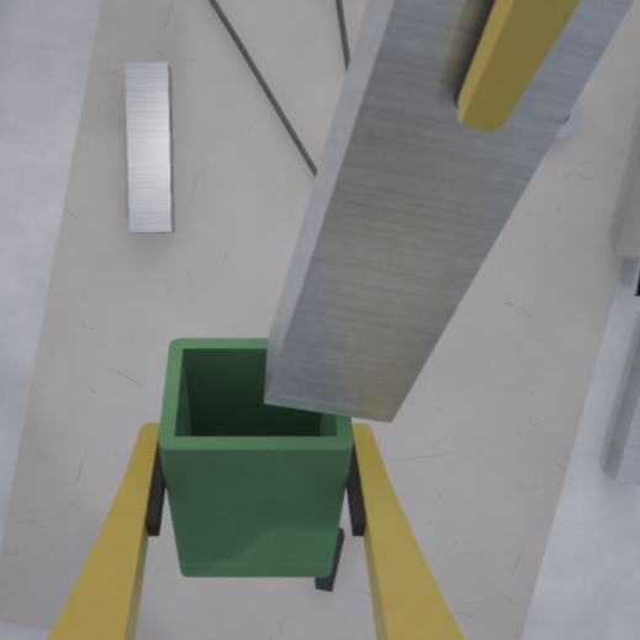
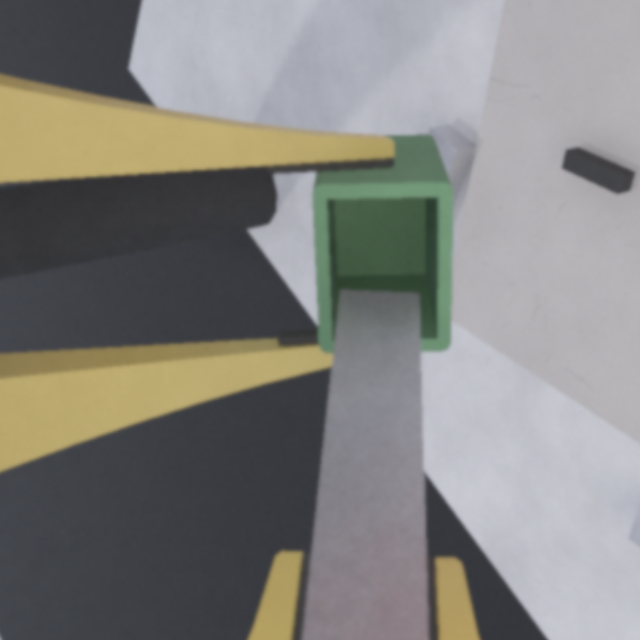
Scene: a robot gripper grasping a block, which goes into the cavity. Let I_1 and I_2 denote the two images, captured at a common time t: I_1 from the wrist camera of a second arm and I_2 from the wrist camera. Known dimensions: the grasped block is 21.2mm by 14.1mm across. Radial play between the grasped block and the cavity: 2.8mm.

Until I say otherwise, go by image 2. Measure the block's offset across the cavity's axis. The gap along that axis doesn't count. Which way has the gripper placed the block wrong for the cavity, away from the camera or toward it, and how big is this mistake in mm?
Away from the camera, 12.0 mm.

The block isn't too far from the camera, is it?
Yes, it is.

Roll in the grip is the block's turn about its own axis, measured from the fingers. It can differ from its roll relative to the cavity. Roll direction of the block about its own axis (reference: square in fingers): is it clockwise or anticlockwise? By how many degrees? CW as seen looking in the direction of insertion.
0°

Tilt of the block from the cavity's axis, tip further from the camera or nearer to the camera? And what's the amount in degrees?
10° nearer

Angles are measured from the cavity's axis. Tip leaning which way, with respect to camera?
Toward the camera.

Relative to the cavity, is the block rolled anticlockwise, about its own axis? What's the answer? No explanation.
No

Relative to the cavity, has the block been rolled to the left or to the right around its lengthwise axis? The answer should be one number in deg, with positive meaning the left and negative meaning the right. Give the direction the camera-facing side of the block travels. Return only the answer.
-3

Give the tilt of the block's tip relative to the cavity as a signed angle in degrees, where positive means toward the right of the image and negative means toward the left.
+3°

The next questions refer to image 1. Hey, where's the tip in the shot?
(327, 379)

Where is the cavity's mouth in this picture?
(256, 389)

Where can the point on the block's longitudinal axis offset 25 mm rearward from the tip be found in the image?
(372, 273)

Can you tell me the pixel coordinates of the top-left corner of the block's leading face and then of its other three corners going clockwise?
(267, 338), (385, 357), (391, 423), (263, 403)

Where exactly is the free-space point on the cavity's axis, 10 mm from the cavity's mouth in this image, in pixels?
(256, 351)

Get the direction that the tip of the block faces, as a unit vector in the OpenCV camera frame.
[-0.18, 0.65, 0.74]

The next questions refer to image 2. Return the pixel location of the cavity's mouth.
(384, 271)

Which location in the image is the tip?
(377, 342)

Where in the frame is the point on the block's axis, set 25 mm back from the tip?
(374, 423)

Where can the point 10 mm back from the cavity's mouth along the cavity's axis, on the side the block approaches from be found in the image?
(385, 288)

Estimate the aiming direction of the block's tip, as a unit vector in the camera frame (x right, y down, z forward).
[0.02, -0.58, 0.82]

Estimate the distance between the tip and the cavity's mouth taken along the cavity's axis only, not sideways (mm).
4.4

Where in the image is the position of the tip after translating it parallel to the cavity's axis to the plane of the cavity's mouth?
(377, 333)

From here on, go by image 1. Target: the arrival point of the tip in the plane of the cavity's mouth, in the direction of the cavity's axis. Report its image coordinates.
(325, 396)
